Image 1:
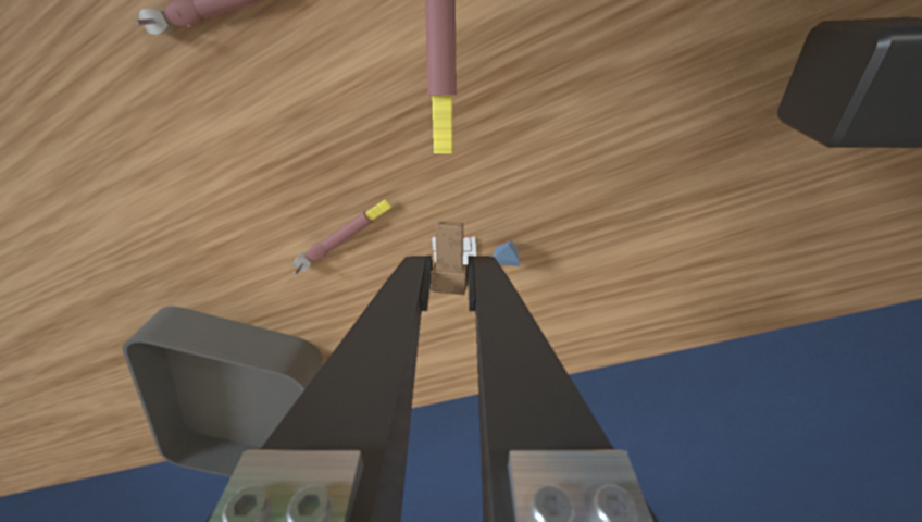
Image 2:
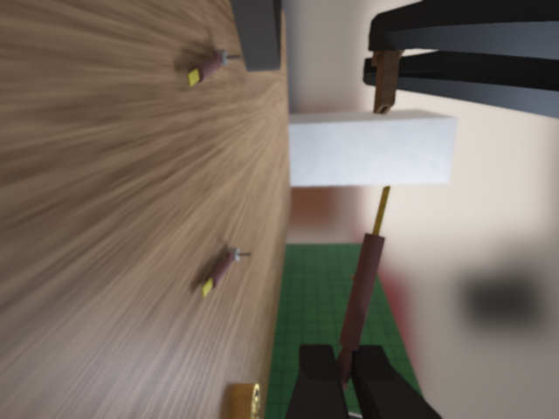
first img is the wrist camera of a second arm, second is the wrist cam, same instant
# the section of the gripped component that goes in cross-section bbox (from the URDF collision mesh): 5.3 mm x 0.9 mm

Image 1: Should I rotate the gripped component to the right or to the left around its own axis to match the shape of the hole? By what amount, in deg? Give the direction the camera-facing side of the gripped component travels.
0°
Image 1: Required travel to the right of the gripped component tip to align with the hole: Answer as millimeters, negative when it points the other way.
1.7
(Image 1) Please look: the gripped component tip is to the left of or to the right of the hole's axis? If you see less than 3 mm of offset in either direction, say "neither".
neither
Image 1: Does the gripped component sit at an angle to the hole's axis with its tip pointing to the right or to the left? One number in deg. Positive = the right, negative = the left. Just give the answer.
1
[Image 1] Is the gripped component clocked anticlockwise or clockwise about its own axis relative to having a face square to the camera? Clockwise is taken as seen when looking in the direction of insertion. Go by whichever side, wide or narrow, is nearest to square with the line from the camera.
Clockwise
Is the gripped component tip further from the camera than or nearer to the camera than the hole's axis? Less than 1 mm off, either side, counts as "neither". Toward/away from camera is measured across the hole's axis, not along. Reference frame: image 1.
Nearer
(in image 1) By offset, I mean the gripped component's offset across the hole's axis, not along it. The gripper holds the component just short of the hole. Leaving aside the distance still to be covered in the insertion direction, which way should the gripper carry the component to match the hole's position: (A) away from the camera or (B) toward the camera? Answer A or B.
A
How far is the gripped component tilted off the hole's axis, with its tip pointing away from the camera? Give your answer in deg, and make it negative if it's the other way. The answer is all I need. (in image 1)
-8
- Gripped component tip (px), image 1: (443, 153)
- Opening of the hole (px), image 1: (449, 223)
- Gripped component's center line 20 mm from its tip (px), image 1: (441, 72)
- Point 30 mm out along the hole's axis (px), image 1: (449, 122)
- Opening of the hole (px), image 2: (383, 109)
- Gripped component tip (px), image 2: (387, 186)
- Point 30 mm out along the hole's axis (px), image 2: (374, 210)
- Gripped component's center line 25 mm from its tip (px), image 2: (367, 268)
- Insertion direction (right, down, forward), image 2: [0.11, -0.99, 0.05]
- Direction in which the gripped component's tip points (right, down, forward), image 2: [0.24, -0.97, 0.01]
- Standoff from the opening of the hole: 22.4 mm
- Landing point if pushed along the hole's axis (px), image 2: (393, 112)
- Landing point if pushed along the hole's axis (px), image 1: (444, 227)
